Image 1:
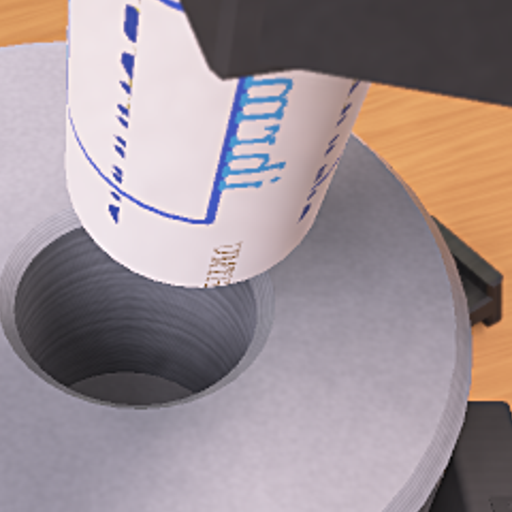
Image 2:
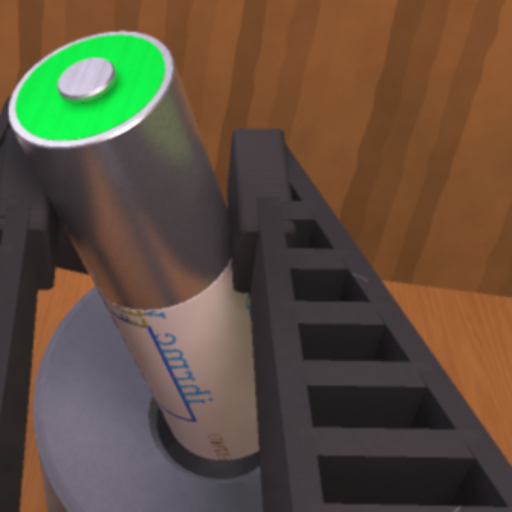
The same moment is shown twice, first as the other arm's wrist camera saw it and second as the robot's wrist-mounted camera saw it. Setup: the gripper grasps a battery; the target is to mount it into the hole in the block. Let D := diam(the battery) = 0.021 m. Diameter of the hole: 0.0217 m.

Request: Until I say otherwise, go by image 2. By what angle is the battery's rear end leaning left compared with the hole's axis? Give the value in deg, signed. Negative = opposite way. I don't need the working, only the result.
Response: 17.5
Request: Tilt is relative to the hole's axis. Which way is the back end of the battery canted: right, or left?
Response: It's canted left.
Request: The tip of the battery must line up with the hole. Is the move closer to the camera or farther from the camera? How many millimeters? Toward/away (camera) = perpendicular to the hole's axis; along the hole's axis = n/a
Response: farther, 5 mm
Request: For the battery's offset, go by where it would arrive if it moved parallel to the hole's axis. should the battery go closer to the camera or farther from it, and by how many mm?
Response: farther from the camera, 5 mm
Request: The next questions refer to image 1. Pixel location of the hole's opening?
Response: (136, 296)
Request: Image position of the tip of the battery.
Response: (194, 169)
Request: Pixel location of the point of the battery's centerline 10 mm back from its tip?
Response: (208, 104)
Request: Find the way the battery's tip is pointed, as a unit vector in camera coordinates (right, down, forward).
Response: [-0.02, 0.28, 0.96]
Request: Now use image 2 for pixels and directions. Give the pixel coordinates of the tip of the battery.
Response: (229, 402)
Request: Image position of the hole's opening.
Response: (217, 417)
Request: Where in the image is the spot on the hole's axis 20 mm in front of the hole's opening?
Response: (224, 355)
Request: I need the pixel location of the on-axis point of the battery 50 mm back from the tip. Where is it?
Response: (138, 197)
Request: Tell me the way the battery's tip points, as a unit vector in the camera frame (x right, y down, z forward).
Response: [0.31, 0.71, 0.63]
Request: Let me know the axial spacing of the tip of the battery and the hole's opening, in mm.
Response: 13 mm
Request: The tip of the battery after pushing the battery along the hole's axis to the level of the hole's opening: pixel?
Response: (224, 442)
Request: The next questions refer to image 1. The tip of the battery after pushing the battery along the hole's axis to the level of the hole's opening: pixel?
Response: (184, 278)
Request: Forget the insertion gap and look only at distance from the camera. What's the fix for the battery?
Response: Move it toward the camera.
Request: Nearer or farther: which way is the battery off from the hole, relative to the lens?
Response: Farther
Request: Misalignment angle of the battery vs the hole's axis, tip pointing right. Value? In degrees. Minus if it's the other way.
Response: -2.6
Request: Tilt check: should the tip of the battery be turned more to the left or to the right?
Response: right
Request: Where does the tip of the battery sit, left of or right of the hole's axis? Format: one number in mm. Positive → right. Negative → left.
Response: 4
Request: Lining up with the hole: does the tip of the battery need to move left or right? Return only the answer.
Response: left
